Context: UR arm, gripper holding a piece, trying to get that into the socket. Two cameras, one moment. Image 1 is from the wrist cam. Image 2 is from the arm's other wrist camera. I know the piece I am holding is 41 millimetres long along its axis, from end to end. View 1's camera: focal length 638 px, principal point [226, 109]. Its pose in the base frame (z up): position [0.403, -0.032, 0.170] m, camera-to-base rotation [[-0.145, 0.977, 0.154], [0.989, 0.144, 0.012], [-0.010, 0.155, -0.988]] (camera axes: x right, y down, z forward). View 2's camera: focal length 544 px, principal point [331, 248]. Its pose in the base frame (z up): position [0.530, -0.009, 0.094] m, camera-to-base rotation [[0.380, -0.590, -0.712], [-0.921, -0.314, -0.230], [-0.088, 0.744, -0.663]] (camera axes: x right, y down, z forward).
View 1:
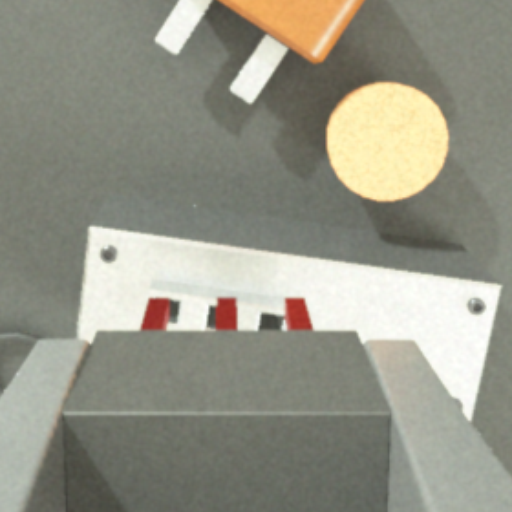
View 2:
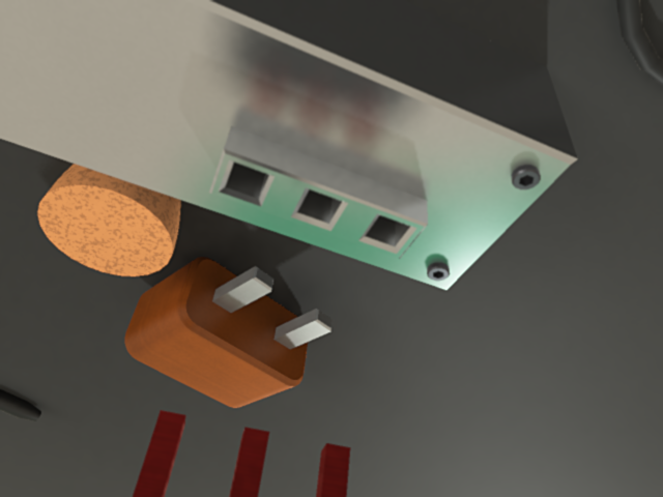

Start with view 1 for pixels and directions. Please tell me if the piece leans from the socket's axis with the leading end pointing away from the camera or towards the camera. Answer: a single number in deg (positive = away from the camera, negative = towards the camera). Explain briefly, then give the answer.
If it were straight, the piece would be seen about 26° from end-on
It's seen about 25° from end-on
Its back end leans 26 - 25 = 1° towards the camera, so its leading end points away from the camera
Answer: 1
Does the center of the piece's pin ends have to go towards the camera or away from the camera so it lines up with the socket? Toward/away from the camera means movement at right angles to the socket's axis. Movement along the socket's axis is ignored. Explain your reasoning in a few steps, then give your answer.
View 1: leading end at [226, 306], socket at [218, 319]
View 2: leading end at [255, 433], socket at [318, 210]
Let g be the gap along the axis, d the offset away from view 1's camera, and s the offset to the right in view 1
s ≈ 1.5 mm
In view 1 it looks -2.3 mm out along the axis: 0.46 g + 0.89 d - 0.01 s = -2.3
In view 2 it looks 33.3 mm out along the axis: 0.7 g - 0.7 d - 0.11 s = 33.3
Solving: g = 29.8 mm, d = -18.0 mm
Answer: Away
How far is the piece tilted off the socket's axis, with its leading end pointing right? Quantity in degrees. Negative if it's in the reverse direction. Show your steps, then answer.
Leading end at [226, 306]
30 mm back along its center line: [226, 406]
If it were straight, that would be at [224, 411]
The difference has a component of 2.2 px right
At about 7.63 px/mm, that's 2.2 / 7.63 = 0.3 mm
Its back end leans asin(0.3 / 30) = 1° that way, so its leading end points left
Answer: -1
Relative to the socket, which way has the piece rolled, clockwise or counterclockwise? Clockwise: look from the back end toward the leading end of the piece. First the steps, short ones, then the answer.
Across its leading end, its midline runs from [149, 306] to [304, 306]
Matched to the socket, that would run from [149, 295] to [303, 317]
So it's rolled about 8° counterclockwise
Answer: Counterclockwise
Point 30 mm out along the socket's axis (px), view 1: [215, 399]
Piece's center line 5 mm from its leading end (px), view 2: [248, 468]
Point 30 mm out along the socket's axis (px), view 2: [293, 383]
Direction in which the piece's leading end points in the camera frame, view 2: [0.10, -0.76, 0.65]
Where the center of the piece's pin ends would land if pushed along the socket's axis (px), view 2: [285, 274]
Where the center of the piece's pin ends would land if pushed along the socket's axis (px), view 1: [228, 245]
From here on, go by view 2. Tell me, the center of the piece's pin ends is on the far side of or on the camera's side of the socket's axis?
Far side
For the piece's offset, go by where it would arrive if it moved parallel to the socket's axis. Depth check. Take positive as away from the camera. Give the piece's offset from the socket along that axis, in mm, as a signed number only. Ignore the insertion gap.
+17.5
